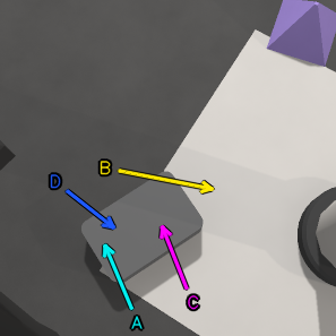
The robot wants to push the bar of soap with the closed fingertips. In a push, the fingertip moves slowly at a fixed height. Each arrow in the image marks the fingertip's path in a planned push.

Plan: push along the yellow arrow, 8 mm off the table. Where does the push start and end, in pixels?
From (119, 170) to (211, 188)

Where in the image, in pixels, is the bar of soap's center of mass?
(143, 227)

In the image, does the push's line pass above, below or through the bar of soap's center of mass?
Above it

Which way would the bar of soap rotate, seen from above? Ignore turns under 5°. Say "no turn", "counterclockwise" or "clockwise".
clockwise
